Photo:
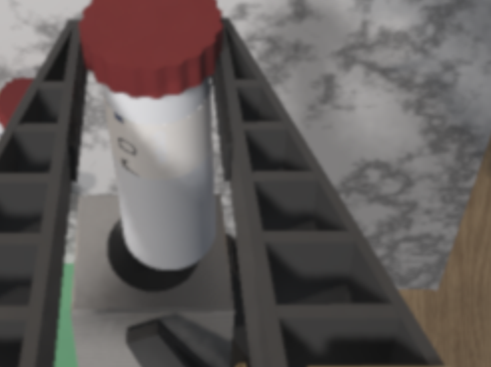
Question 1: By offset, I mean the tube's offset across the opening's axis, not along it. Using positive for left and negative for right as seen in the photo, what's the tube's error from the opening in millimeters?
-4 mm

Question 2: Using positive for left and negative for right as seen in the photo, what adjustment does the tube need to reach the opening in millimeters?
+4 mm

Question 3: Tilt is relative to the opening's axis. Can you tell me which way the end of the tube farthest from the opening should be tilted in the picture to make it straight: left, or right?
Right

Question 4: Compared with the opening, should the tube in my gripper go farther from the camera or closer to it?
It should go farther from the camera.

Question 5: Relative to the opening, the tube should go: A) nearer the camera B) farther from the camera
B
